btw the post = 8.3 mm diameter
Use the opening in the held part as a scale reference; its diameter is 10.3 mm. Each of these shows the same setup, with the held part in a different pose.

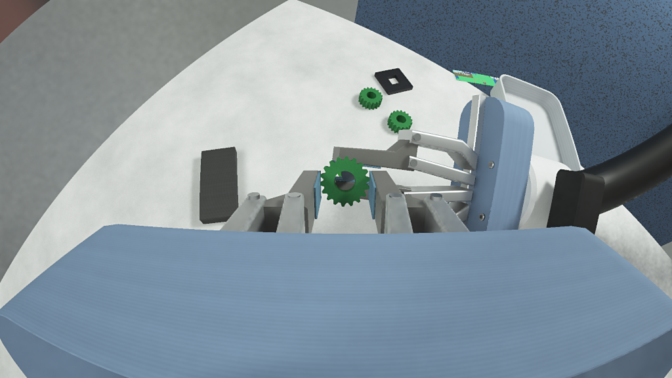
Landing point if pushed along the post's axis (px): x=344, y=180
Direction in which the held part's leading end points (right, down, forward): [0.03, -0.11, 0.99]

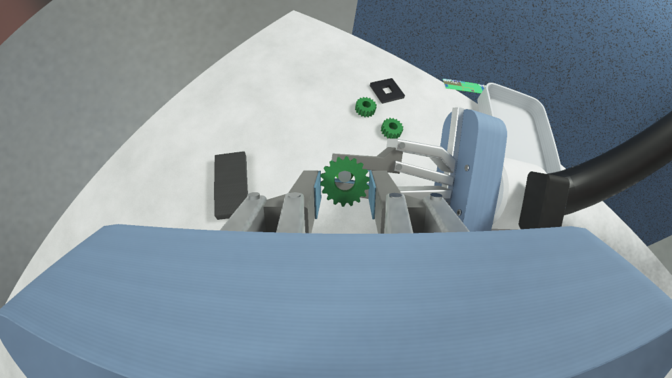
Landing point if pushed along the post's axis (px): x=344, y=175
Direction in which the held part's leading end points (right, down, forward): [0.02, -0.11, 0.99]

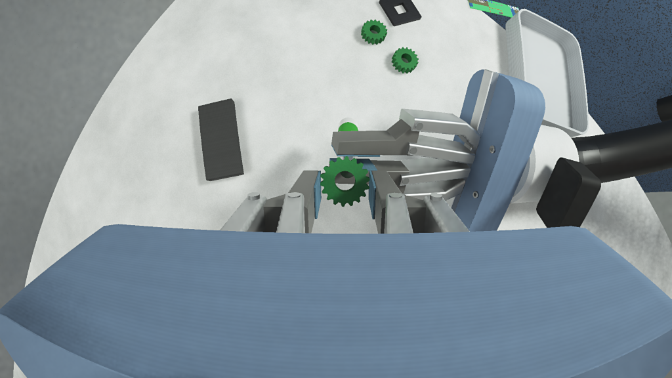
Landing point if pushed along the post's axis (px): x=345, y=175
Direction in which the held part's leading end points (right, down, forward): [0.03, -0.11, 0.99]

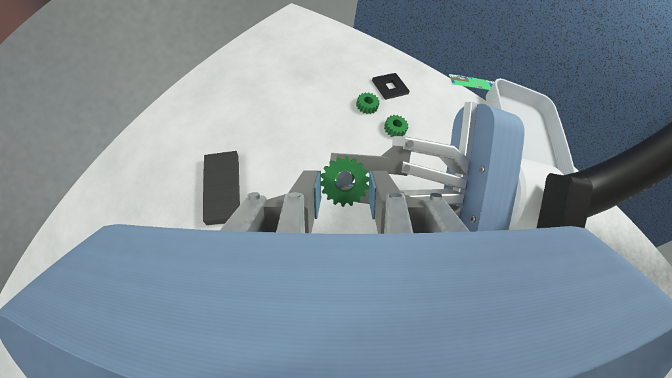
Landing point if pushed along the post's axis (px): x=344, y=178
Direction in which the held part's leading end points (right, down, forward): [0.03, -0.11, 0.99]

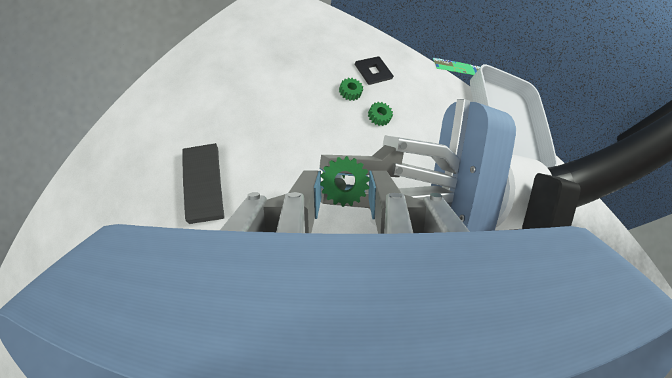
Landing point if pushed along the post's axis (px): x=344, y=178
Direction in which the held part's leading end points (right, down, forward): [0.03, -0.11, 0.99]

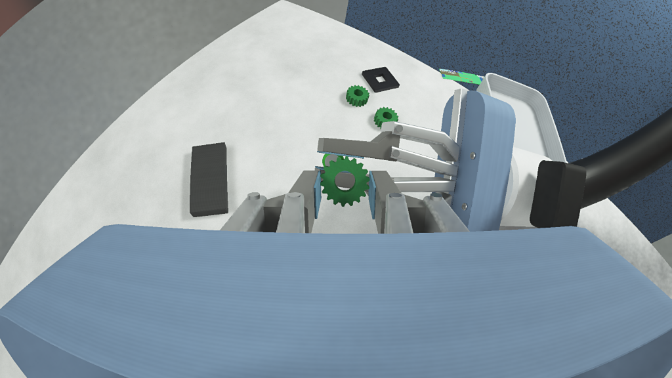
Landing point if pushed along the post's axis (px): x=344, y=179
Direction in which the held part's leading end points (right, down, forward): [0.03, -0.11, 0.99]

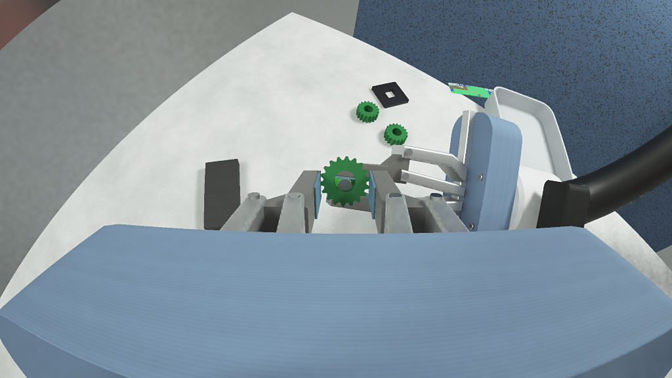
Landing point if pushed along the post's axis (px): x=344, y=179
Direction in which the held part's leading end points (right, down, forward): [0.03, -0.08, 1.00]

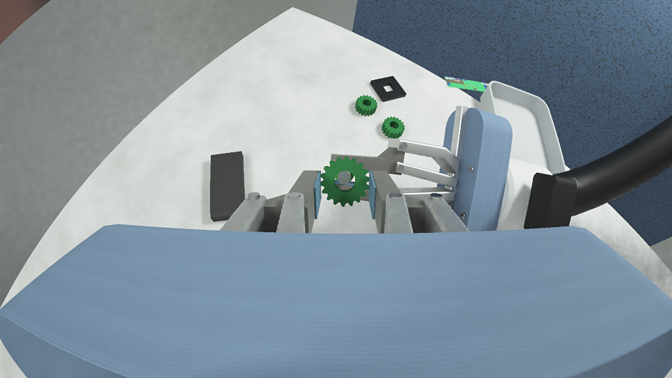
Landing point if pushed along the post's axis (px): x=344, y=176
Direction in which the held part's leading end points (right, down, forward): [0.03, -0.11, 0.99]
